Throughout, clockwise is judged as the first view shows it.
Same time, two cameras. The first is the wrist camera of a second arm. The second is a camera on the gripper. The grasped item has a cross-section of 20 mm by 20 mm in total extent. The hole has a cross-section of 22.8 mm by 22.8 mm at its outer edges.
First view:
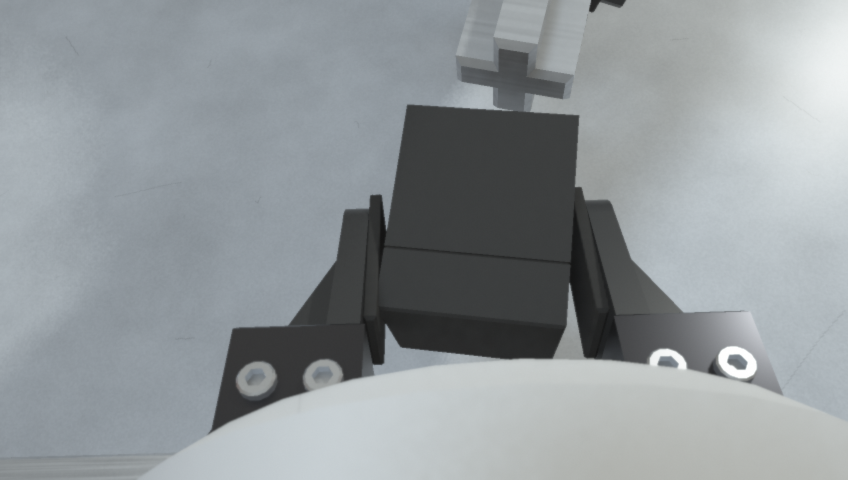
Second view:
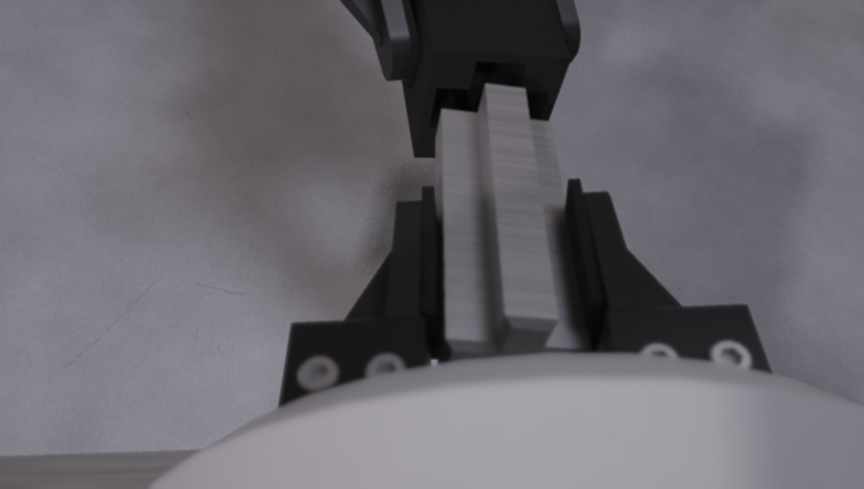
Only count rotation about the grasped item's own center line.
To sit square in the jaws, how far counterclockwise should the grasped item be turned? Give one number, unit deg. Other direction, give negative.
-12.6
